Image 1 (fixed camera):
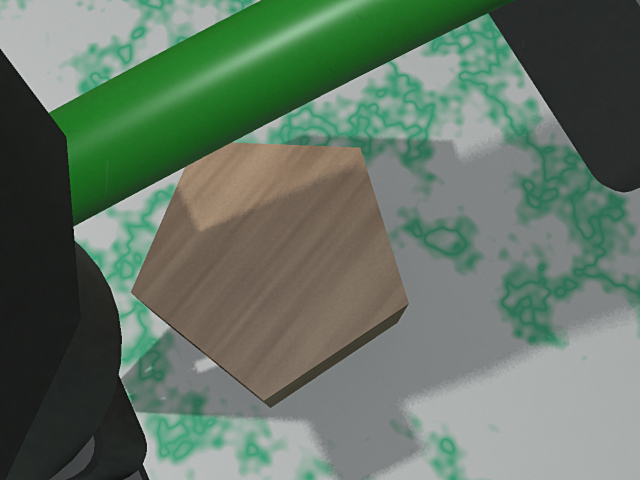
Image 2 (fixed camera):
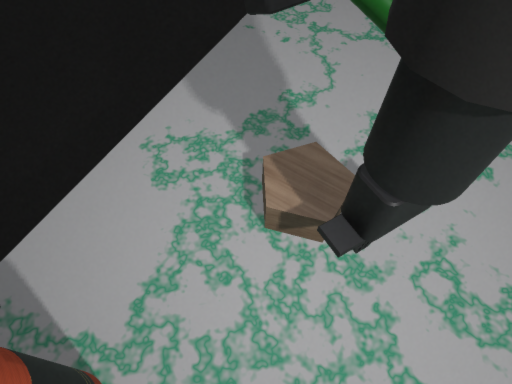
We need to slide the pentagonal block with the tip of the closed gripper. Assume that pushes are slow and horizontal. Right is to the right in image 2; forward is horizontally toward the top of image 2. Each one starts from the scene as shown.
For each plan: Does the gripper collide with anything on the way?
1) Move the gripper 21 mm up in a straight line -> No
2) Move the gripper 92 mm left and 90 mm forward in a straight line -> Yes
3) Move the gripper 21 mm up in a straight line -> No
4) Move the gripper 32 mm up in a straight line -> No
